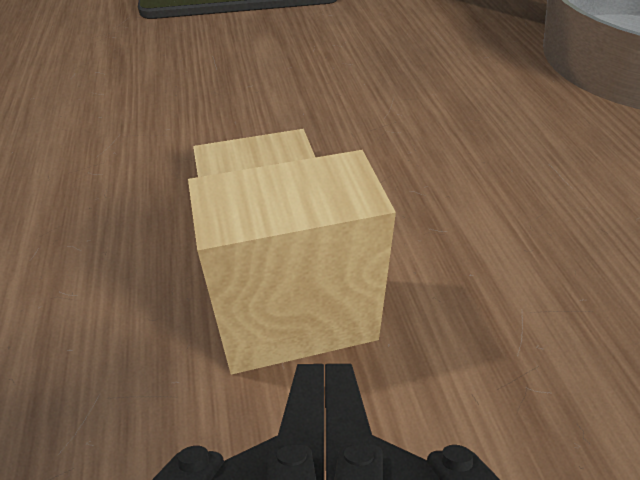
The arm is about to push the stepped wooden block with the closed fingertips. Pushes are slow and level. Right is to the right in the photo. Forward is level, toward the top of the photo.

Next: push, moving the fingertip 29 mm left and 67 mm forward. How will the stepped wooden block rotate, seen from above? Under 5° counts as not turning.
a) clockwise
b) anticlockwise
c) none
a

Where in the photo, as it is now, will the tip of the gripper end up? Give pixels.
(233, 195)

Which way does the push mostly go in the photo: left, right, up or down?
up

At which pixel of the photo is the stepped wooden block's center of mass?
(280, 238)
